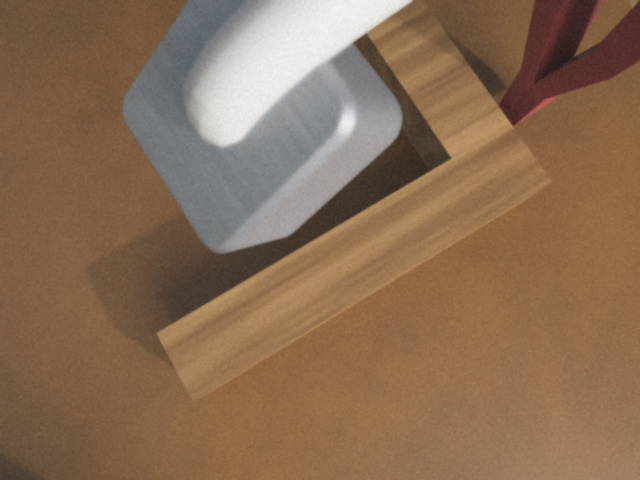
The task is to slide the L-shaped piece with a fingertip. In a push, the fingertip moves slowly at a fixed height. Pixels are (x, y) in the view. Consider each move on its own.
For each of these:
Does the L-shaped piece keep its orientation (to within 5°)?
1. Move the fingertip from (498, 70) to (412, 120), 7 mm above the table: No.
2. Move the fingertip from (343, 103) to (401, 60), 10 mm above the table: No.
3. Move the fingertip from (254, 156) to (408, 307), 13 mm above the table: No.
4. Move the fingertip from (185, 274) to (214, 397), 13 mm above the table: No.
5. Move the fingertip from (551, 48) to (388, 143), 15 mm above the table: No.
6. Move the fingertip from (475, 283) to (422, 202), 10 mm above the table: No.
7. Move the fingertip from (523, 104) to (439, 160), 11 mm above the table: Yes.
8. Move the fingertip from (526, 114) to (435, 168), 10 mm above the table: Yes.
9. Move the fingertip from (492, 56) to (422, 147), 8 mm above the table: Yes.
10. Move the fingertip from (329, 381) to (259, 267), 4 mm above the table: No.
